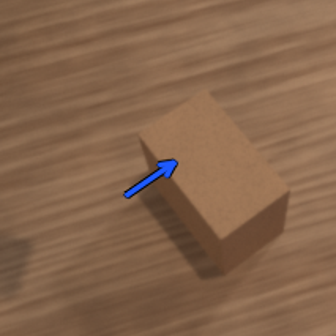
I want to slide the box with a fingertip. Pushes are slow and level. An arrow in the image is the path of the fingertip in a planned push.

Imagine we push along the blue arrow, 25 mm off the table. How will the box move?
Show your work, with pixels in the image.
The push goes from (127, 195) to (173, 162).
In the image, it goes mostly right.
The center of mass is at (215, 186). Projected to the push's height, it's at (216, 194).
The push's line passes above the center of mass.
Pushing right, above the center of mass, turns it clockwise.
Answer: It slides, and turns clockwise by about 15° (seen from above).
